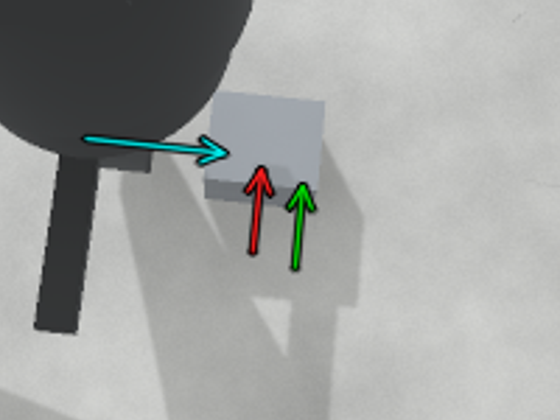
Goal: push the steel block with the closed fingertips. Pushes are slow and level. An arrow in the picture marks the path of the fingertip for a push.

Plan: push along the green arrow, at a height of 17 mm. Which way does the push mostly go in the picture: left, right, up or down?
up

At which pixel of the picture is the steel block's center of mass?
(263, 151)

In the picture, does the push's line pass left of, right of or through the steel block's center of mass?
Right of it

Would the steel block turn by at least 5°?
Yes
